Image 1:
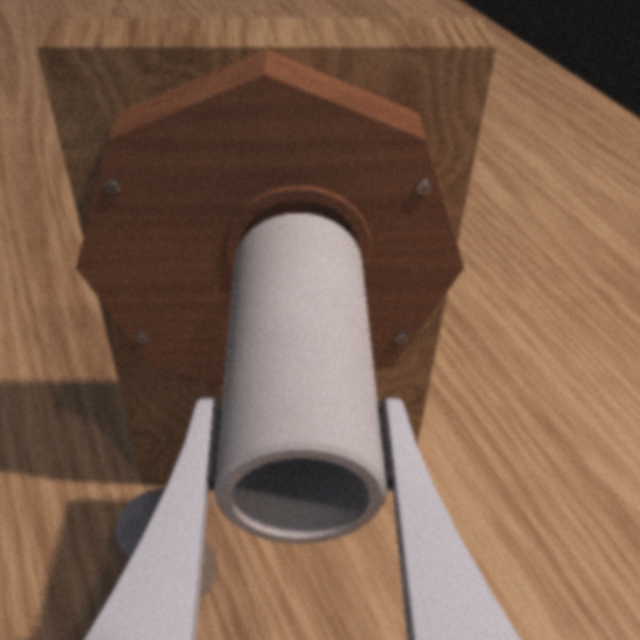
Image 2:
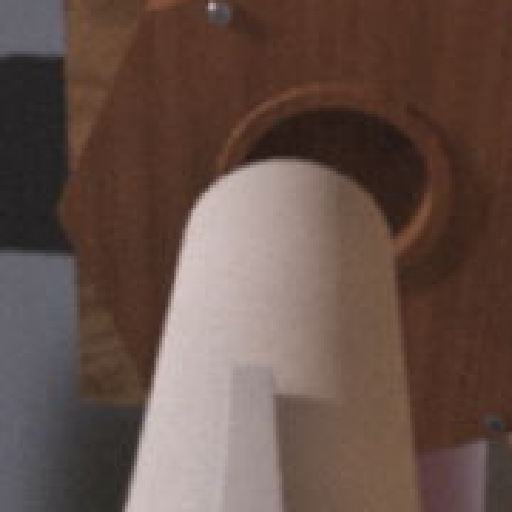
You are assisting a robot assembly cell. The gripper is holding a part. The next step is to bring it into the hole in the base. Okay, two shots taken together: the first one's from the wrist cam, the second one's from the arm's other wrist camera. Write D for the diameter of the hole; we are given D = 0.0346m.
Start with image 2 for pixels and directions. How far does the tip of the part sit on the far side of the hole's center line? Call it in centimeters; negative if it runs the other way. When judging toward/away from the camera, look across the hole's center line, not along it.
0.0
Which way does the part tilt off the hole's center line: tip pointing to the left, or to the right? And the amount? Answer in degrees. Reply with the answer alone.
0 deg
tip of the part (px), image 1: [297, 268]
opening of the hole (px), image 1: [298, 252]
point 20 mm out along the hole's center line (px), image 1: [298, 296]
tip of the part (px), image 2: [287, 250]
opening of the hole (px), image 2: [334, 193]
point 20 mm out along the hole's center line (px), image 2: [335, 260]
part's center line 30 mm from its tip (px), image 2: [280, 379]
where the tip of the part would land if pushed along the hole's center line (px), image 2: [291, 192]
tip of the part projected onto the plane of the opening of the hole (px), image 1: [297, 229]
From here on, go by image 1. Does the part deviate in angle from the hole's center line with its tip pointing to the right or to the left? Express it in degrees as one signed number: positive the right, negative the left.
0
